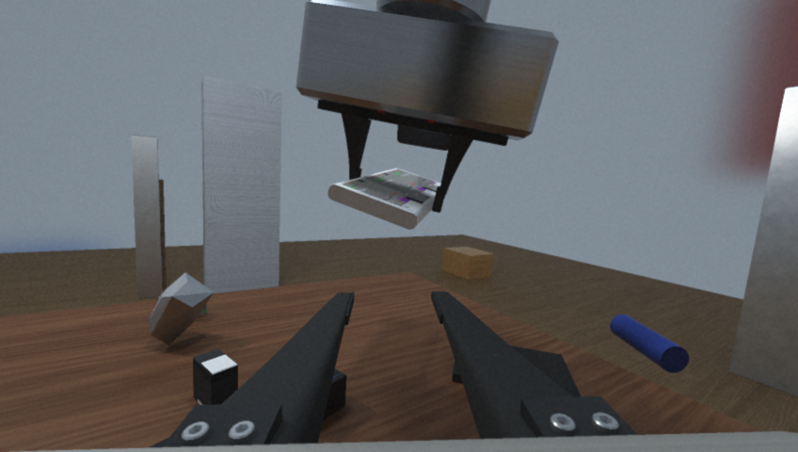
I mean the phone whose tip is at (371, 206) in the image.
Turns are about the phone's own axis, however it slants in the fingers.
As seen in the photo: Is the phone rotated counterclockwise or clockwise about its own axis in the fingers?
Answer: Clockwise
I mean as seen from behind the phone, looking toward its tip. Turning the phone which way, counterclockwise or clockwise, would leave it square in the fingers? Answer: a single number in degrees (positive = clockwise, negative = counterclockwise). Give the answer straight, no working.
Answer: 6
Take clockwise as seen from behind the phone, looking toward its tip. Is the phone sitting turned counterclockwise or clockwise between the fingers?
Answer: Counterclockwise
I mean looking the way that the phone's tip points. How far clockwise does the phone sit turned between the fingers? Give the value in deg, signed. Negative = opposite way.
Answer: -6
